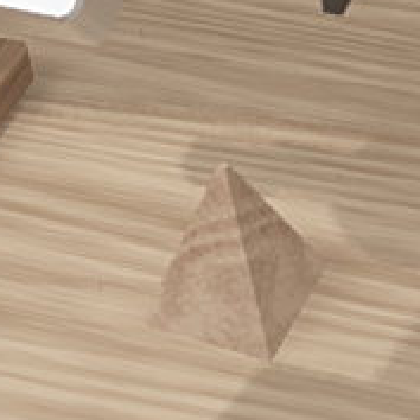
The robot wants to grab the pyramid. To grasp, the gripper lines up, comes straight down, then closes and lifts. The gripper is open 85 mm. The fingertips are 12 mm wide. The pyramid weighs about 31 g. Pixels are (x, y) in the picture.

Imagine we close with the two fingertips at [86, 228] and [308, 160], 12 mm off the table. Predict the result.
The fingers miss it, and close on air.
